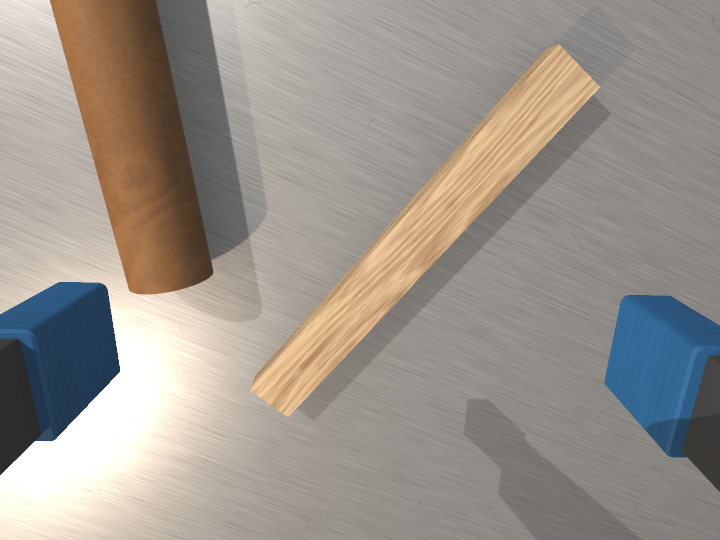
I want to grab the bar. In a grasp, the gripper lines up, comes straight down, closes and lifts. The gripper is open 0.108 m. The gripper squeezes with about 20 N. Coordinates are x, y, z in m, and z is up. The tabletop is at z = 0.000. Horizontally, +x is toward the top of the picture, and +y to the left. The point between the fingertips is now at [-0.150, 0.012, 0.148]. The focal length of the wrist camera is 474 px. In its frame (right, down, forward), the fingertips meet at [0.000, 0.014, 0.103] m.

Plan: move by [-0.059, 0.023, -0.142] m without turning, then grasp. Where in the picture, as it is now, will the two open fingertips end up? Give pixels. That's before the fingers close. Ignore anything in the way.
[222, 315] and [421, 319]

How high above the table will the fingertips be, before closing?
0.006 m

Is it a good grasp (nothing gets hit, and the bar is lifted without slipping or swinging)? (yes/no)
yes

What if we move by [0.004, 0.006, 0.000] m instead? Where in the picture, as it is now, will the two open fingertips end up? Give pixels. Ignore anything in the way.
[85, 311] and [587, 323]

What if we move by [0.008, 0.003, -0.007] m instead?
[111, 283] and [589, 294]

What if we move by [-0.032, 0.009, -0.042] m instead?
[170, 363] and [503, 371]

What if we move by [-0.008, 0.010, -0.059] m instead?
[175, 275] and [492, 282]
